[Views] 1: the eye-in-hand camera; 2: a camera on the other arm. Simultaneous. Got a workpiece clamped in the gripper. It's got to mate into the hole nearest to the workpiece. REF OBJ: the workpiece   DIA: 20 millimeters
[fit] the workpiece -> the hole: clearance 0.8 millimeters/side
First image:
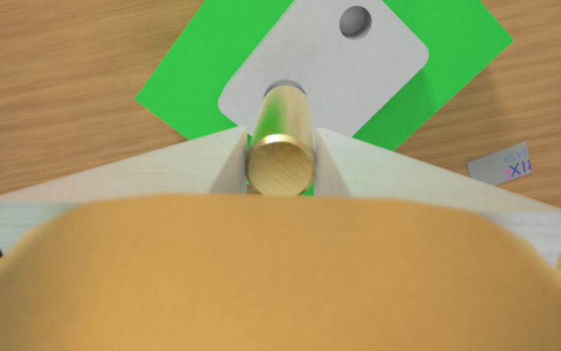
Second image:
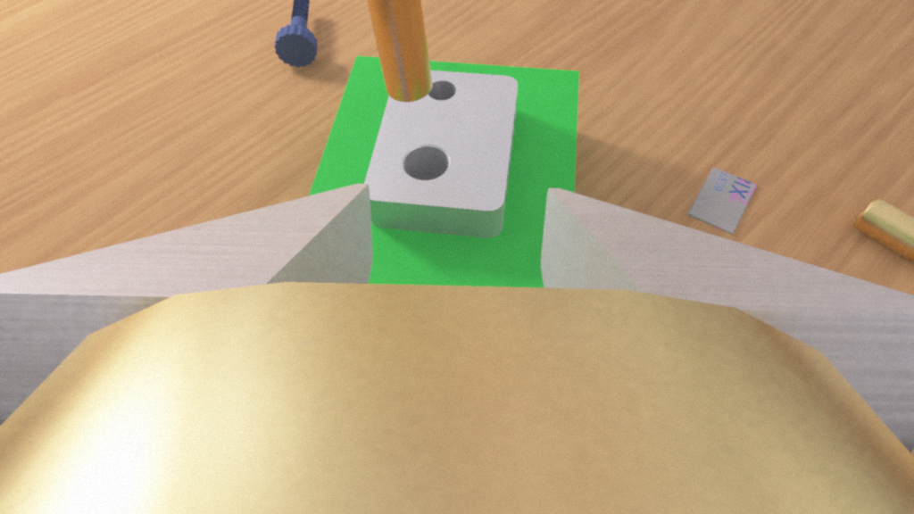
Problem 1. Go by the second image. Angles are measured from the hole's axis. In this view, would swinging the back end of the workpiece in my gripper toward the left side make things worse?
Yes
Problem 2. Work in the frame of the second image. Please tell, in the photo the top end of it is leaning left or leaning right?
left
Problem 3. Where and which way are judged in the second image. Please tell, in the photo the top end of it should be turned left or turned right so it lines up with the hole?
right
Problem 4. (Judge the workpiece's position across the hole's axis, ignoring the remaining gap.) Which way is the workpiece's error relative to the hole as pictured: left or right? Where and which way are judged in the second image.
Left
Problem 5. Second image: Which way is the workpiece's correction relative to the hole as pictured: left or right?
Right
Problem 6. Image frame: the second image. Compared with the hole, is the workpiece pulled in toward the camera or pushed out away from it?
Pushed out
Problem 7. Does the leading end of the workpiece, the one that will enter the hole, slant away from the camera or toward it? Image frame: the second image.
toward
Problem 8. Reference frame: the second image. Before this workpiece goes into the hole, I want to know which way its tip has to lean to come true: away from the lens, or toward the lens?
Away from the lens
